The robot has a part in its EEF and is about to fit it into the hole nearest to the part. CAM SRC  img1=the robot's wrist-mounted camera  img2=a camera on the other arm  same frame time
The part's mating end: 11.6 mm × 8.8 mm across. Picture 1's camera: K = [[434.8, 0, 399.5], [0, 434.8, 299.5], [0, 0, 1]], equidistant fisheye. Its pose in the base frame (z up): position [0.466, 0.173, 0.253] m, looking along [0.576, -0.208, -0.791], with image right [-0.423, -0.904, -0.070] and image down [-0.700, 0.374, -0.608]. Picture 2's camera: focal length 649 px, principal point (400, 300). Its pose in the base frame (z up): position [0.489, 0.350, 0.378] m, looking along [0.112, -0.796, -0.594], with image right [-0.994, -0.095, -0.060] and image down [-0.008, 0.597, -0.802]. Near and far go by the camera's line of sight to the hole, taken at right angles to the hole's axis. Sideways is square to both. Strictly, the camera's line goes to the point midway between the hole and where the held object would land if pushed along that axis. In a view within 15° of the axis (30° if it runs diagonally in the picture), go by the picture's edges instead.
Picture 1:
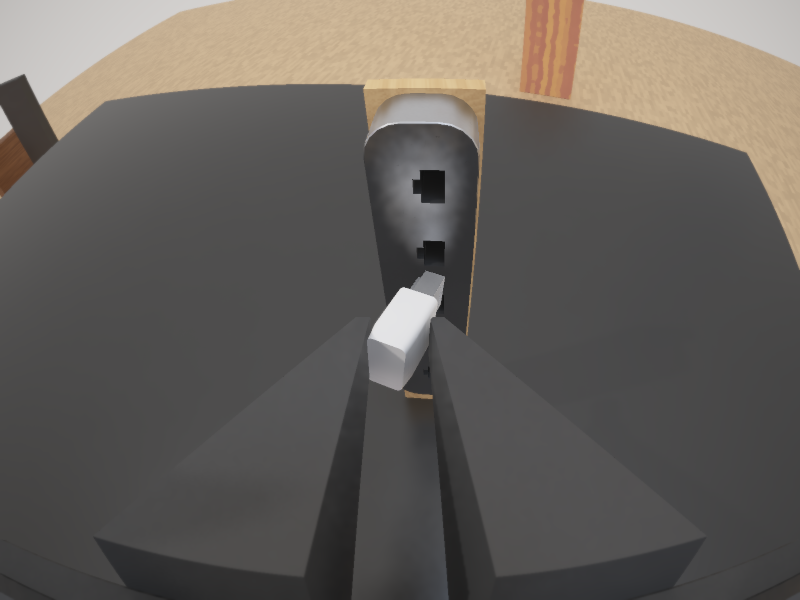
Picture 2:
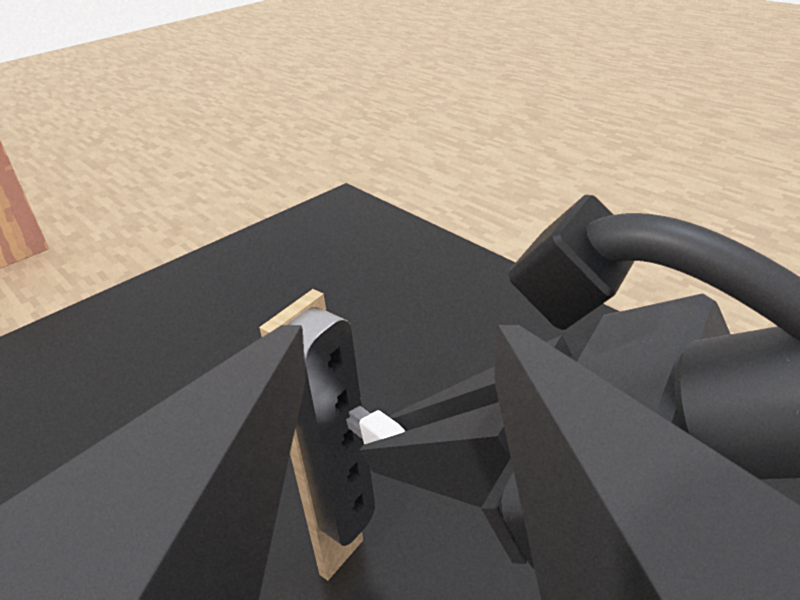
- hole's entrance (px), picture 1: (434, 253)
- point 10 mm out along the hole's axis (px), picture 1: (431, 277)
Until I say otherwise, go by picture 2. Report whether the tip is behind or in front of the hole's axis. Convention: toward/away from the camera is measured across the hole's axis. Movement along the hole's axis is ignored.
behind
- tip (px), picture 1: (433, 287)
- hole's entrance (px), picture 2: (342, 401)
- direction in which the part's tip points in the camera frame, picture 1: [0.40, -0.57, 0.72]
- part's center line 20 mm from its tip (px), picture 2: (378, 434)
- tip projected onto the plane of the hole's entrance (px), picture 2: (345, 412)
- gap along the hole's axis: 7.6 mm
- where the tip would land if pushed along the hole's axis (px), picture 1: (435, 269)
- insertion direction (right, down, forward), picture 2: [-0.79, -0.32, 0.51]
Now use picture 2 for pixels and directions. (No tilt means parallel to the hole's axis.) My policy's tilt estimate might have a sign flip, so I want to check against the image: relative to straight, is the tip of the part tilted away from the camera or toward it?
The tip is tilted away from the camera.
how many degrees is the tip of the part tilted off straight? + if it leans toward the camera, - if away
-21°
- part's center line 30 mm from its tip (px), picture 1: (396, 347)
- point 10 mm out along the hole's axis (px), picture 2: (358, 409)
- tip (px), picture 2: (356, 418)
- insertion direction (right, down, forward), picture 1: [0.12, -0.79, 0.60]
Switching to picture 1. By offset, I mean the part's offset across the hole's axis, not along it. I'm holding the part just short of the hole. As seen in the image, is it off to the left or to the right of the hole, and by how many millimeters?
To the right, 0.8 mm
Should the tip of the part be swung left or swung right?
It should be swung left.
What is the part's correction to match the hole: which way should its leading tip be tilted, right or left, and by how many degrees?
Left, 17 degrees
